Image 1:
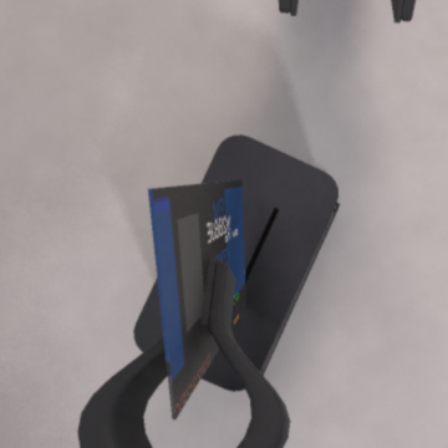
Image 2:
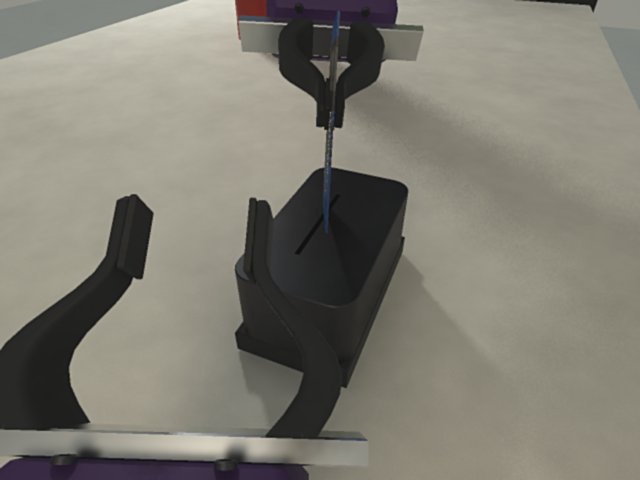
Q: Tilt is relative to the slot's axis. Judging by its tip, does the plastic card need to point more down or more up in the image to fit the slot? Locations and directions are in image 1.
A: down
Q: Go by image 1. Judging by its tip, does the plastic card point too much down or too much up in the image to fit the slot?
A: up
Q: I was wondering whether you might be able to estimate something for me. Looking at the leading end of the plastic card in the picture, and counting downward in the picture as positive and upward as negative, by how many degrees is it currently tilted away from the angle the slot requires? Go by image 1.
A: -19°
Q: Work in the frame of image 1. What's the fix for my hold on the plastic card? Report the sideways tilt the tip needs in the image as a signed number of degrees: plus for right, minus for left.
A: -3°
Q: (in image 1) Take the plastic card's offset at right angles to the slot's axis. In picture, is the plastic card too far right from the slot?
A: No
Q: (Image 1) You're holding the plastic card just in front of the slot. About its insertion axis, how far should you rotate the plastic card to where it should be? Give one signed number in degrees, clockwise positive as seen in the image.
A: +23°
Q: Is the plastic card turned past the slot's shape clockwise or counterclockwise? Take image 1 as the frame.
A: counterclockwise
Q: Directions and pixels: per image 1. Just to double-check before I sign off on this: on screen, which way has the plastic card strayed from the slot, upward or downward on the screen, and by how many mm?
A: Upward, 7 mm
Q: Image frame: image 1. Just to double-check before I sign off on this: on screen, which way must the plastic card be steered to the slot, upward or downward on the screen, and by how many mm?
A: Downward, 7 mm
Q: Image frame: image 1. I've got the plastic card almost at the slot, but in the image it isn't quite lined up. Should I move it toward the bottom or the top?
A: bottom
